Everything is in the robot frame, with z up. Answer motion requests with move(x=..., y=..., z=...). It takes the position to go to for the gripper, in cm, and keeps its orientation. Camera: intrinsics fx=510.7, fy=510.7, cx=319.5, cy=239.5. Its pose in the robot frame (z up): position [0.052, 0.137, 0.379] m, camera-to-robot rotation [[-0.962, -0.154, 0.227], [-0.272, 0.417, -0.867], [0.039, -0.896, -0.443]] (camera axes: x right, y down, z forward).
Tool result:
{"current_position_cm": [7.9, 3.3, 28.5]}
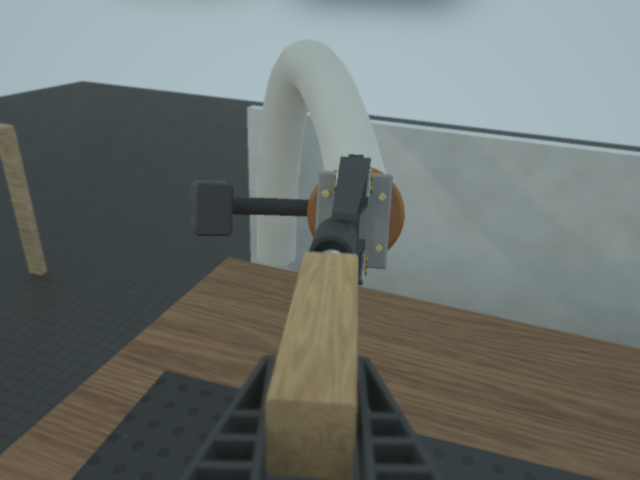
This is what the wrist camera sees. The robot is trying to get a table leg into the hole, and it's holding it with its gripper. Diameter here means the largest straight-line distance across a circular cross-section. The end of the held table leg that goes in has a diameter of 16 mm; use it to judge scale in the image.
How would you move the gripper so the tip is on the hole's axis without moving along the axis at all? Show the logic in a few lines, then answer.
Now at [7.9, 3.3, 28.5]
Move by [0.2, 0.0, -0.1]
x: 7.9 + 0.2 = 8.1
y: 3.3 + 0.0 = 3.3
z: 28.5 - 0.1 = 28.4
Answer: move(x=8.1, y=3.3, z=28.4)
